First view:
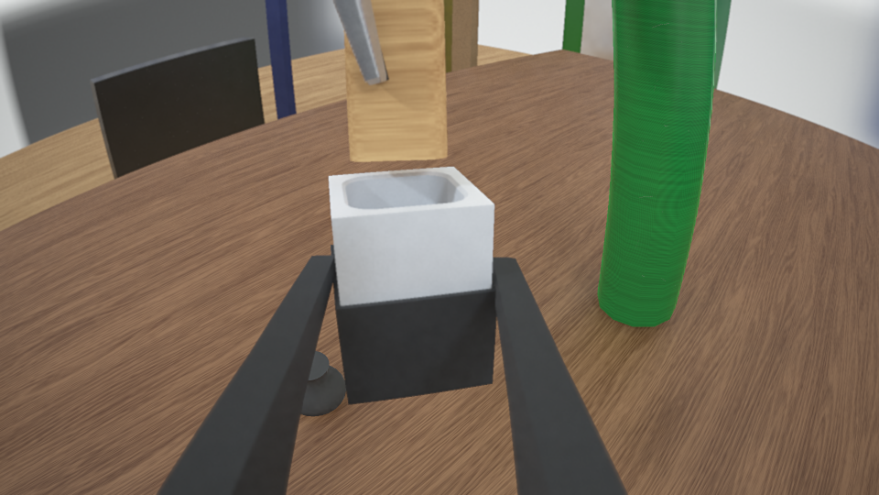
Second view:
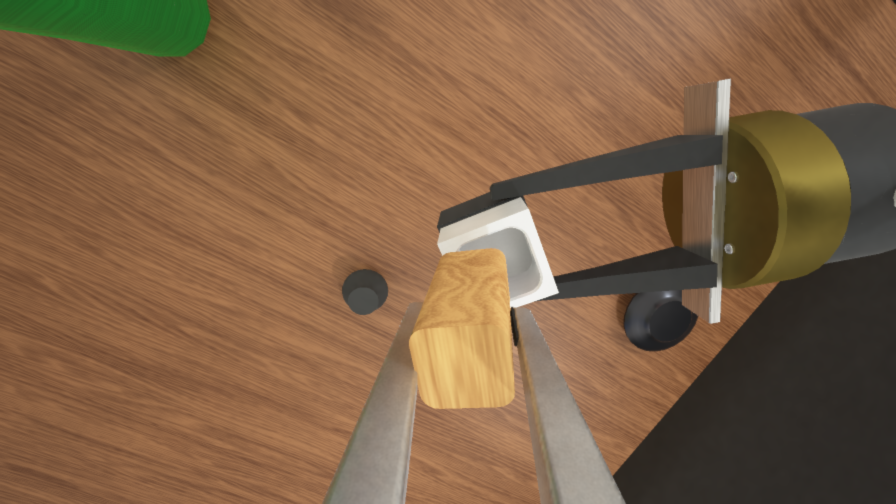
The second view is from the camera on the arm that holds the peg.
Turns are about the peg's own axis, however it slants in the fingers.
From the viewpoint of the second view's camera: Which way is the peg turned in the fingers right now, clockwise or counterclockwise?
Counterclockwise
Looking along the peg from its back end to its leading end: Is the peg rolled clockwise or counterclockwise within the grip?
Counterclockwise
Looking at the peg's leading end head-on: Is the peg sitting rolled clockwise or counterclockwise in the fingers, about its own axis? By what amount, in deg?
Clockwise, 12°
